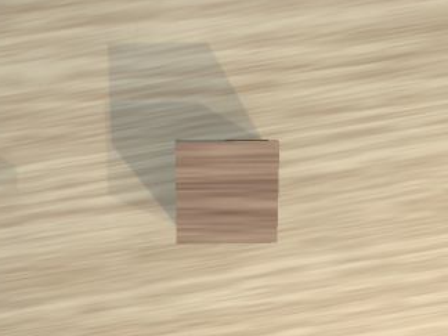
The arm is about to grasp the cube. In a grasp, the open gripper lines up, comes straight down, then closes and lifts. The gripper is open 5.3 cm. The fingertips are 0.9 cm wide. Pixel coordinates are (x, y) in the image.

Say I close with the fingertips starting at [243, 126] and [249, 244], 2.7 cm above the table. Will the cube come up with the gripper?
Yes.
